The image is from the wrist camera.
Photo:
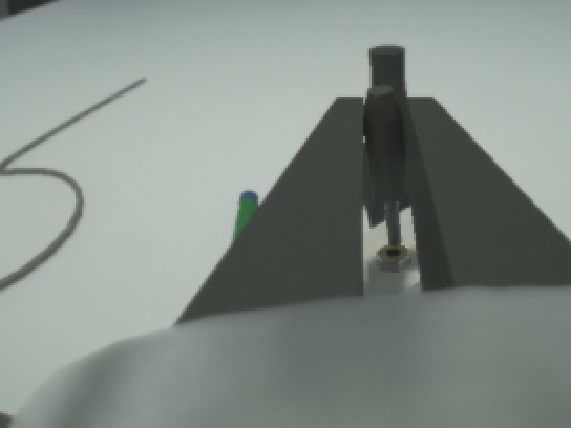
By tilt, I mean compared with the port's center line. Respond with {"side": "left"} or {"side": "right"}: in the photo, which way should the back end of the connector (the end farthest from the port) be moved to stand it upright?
{"side": "right"}

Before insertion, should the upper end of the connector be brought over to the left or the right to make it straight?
right

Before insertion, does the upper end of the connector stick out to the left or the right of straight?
left
